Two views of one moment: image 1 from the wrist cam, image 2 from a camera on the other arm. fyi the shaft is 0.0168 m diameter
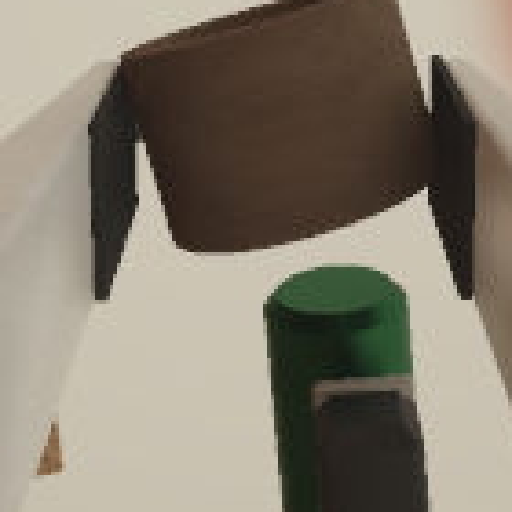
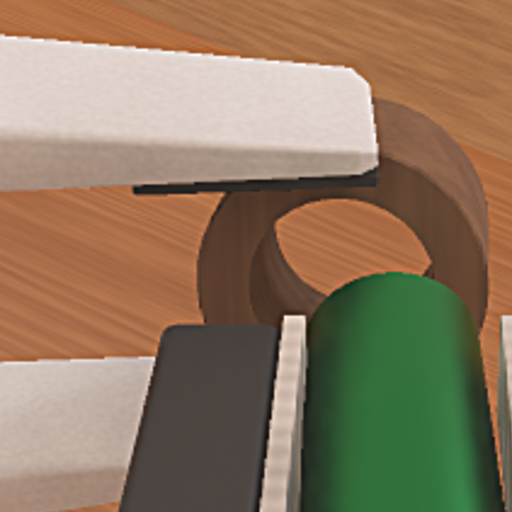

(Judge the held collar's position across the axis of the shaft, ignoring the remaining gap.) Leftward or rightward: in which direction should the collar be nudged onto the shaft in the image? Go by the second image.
Rightward
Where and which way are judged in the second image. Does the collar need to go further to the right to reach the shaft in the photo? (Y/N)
Y
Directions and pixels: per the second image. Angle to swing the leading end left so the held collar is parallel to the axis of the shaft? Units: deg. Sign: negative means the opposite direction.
-5
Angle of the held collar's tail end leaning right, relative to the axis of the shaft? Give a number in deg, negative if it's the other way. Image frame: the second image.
5
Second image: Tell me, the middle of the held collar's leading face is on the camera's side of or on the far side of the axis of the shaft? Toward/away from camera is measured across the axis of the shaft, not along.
far side
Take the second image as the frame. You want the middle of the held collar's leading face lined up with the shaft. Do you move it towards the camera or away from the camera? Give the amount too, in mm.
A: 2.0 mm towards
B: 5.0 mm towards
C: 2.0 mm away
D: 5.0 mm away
A
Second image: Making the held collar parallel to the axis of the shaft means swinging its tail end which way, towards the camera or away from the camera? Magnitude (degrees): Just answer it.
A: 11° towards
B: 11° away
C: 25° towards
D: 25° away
A
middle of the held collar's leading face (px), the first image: (308,200)
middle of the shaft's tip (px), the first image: (334,287)
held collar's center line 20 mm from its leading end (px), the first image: (258,25)
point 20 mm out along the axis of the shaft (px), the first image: (320,120)
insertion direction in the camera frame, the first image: [0.09, 0.99, 0.13]
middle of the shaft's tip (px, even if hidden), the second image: (391,336)
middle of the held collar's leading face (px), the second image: (341,288)
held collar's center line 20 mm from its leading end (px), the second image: (357,227)
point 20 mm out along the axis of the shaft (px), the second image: (385,233)
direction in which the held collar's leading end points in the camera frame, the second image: [-0.05, 0.37, -0.93]
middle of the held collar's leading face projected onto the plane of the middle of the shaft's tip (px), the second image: (342,356)
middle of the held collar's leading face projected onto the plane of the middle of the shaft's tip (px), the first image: (317,307)
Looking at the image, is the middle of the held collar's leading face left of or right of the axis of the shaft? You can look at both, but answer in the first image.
left
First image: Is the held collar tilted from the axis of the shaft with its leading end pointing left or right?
right
